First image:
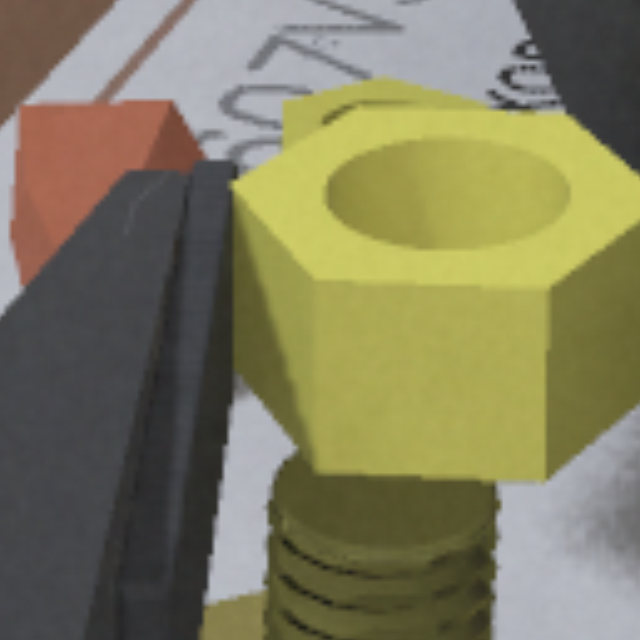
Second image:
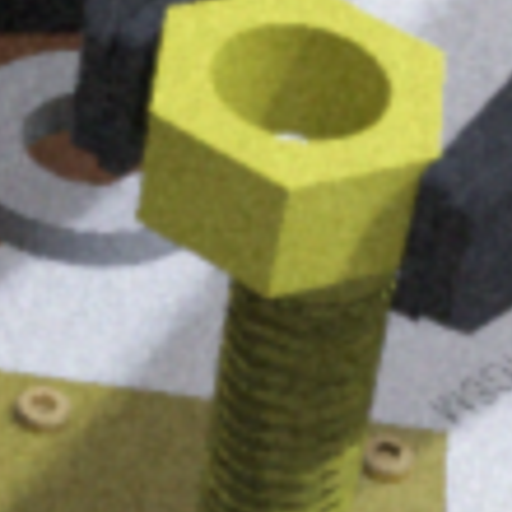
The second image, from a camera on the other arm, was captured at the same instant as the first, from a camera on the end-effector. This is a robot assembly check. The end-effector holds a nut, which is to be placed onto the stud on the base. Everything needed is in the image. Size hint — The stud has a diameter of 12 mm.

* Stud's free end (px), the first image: (384, 485)
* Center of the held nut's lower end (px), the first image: (447, 379)
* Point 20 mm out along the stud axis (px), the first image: (399, 117)
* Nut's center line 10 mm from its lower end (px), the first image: (447, 195)
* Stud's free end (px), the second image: (317, 252)
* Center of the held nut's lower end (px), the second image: (278, 192)
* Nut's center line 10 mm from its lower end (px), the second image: (300, 83)
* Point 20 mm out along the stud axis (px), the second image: (356, 25)
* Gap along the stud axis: 5.0 mm
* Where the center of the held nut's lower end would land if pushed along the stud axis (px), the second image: (270, 247)
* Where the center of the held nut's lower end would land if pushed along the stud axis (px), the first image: (442, 469)
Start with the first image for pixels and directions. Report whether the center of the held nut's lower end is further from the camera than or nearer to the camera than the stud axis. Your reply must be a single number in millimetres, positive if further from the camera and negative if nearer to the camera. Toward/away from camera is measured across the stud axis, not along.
1.6
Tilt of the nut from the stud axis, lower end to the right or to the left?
Right
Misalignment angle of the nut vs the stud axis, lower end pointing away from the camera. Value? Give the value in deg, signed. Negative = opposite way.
-1.1
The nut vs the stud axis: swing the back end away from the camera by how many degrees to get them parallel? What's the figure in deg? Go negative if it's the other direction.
-1.1
